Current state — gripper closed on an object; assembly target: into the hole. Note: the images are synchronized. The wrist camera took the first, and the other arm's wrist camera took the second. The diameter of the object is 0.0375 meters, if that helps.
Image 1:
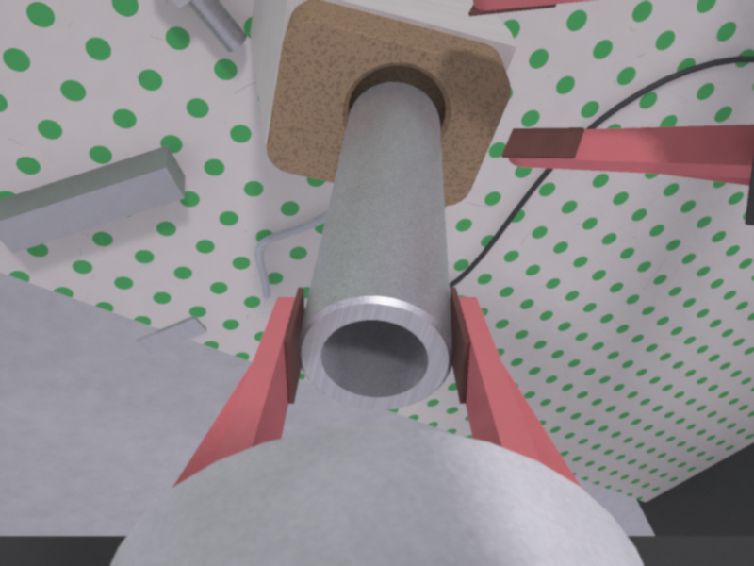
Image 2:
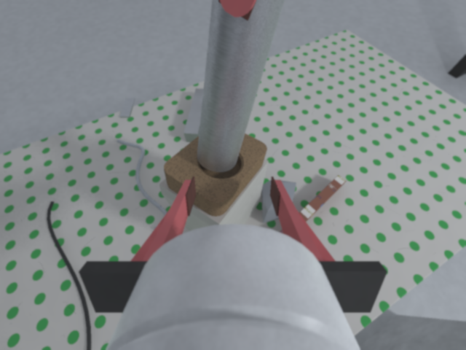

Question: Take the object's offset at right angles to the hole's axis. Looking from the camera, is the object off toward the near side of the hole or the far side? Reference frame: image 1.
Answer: Far side

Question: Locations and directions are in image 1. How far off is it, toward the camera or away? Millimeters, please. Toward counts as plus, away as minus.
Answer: -4 mm

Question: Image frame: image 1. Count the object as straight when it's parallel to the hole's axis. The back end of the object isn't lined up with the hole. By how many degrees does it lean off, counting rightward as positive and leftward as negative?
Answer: -3°

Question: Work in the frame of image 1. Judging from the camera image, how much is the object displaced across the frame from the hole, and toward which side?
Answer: 1 mm toward the left

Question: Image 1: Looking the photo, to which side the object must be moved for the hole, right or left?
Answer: Right

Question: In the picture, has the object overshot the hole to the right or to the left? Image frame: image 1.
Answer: It has overshot to the left.

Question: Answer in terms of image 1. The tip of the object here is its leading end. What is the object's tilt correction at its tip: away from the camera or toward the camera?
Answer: The tip needs 5° toward the camera.
